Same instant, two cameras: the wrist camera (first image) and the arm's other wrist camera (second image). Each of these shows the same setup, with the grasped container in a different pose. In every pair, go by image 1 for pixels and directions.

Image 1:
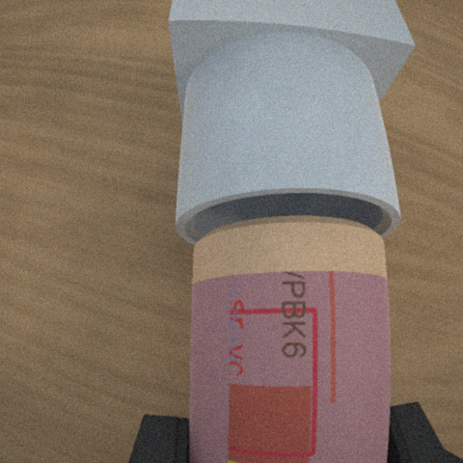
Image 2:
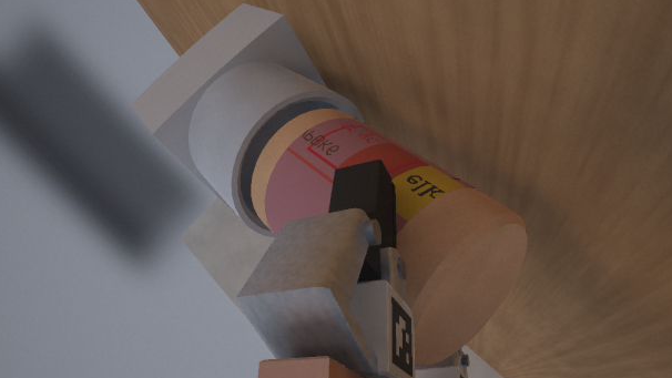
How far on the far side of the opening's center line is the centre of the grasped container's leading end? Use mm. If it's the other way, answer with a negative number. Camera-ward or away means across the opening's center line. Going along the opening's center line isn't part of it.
0.0
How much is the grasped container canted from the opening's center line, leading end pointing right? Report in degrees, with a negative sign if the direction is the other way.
0.0
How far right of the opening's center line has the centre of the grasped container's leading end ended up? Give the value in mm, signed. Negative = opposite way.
0.0
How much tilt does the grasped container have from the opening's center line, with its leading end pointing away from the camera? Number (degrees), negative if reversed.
0.0
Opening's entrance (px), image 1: (288, 233)
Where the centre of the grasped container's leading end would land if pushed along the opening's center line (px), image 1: (288, 233)
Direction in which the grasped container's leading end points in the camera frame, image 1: [0.01, -0.96, 0.29]

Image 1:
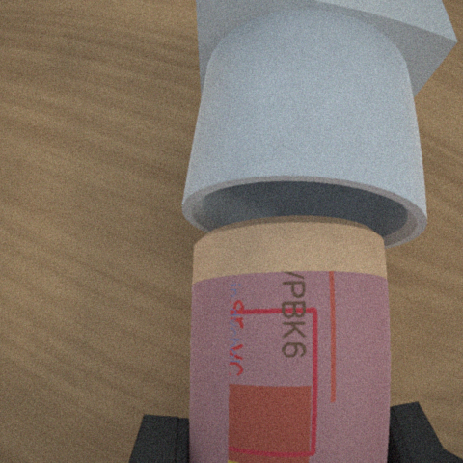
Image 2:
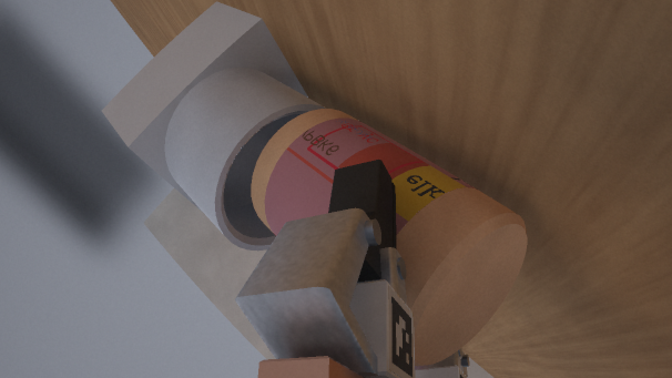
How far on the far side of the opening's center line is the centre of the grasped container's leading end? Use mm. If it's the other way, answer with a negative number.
+7.4
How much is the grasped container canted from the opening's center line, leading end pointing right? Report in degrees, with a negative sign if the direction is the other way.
-6.2
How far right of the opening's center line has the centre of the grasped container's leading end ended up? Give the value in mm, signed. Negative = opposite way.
-3.4
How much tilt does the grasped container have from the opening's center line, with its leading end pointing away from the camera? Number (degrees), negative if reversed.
+0.7
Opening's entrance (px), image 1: (303, 227)
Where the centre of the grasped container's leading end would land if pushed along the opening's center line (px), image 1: (289, 234)
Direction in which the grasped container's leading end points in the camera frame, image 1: [0.01, -0.96, 0.29]

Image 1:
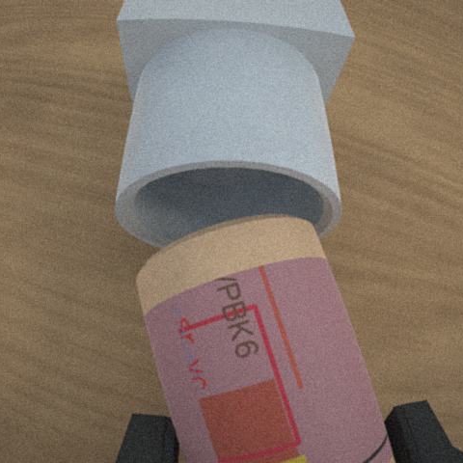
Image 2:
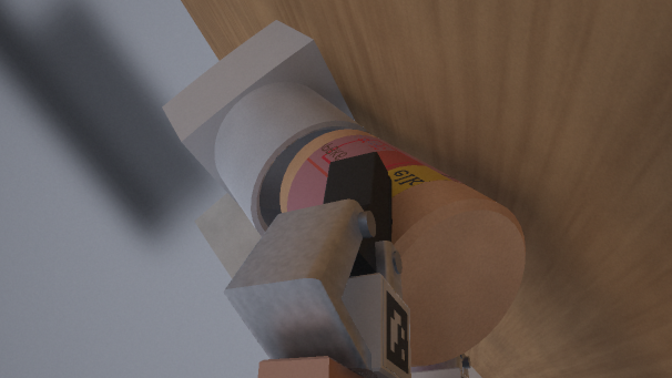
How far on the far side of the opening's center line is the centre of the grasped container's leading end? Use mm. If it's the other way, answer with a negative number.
+5.2
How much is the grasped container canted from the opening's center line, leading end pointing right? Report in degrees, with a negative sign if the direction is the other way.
-17.0
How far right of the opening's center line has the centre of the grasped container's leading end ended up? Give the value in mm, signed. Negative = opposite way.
-0.7
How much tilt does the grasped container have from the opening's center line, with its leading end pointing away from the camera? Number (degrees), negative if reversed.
-0.3
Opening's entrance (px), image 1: (228, 223)
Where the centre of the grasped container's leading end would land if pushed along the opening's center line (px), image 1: (225, 231)
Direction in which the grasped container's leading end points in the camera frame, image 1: [-0.29, -0.89, 0.36]

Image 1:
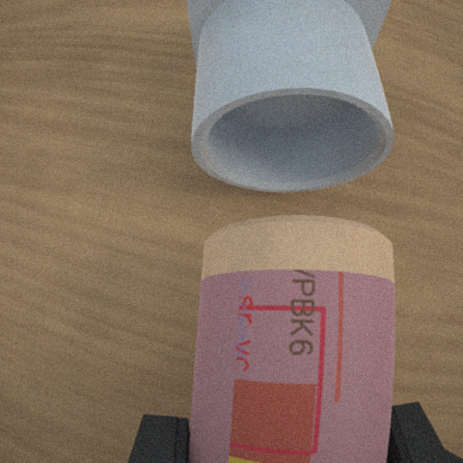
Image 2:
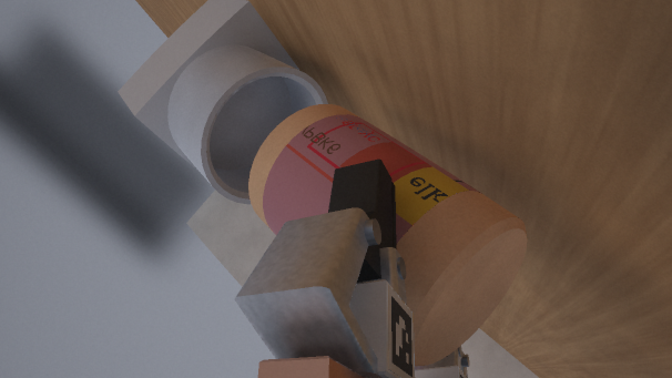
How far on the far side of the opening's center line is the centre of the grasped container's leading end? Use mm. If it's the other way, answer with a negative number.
+0.1
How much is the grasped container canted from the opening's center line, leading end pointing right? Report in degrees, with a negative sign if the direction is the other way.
+2.8
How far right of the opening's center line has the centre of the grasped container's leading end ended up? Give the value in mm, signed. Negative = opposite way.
-0.1
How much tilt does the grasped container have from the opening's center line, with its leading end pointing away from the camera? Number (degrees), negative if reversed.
+1.1
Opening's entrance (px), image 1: (293, 152)
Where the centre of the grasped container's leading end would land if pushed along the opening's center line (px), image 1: (293, 153)
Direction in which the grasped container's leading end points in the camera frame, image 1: [0.07, -0.95, 0.29]

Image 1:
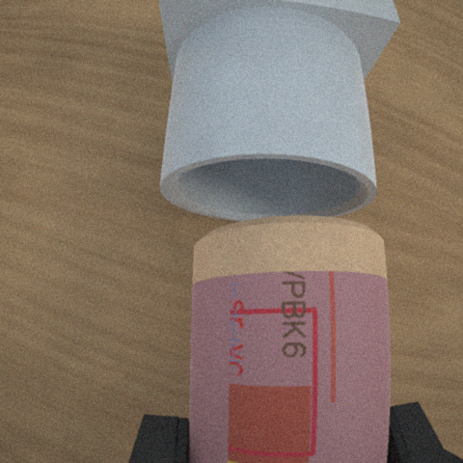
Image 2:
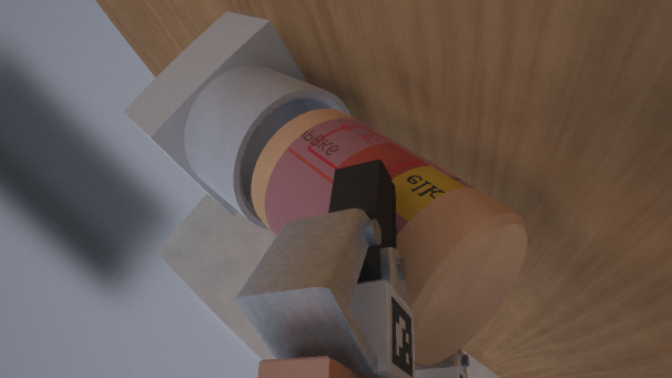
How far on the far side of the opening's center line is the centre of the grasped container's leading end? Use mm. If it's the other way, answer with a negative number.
-1.6
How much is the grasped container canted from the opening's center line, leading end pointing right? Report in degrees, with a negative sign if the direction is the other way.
-2.5
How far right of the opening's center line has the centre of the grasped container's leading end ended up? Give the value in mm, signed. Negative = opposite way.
+5.5
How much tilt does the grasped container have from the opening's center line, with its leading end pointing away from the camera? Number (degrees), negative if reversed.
+4.7
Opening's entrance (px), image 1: (268, 198)
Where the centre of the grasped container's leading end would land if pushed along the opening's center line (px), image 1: (289, 196)
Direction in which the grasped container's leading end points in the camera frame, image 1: [0.01, -0.96, 0.29]

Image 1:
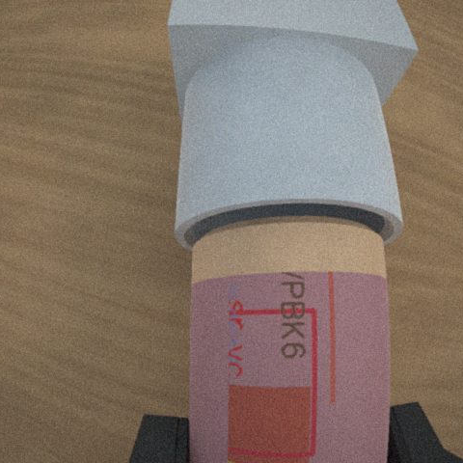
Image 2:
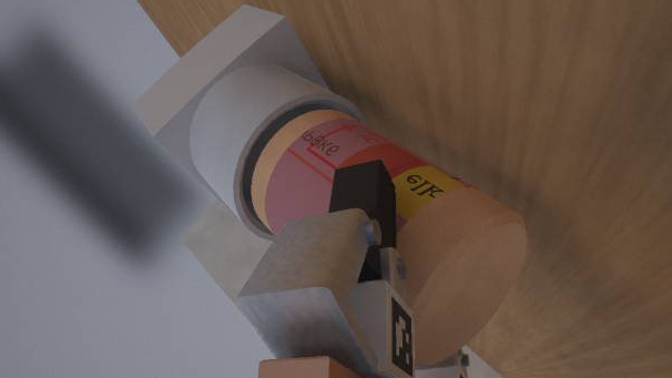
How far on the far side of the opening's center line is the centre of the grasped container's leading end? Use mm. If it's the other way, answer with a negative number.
+0.2
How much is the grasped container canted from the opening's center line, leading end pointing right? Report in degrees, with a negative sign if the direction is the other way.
-0.3
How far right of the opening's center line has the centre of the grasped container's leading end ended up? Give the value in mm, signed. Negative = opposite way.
-0.4
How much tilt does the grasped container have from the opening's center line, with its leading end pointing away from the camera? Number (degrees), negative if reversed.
-0.3
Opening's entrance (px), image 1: (289, 240)
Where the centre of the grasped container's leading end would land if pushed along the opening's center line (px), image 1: (287, 241)
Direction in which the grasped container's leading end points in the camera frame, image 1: [0.01, -0.96, 0.28]
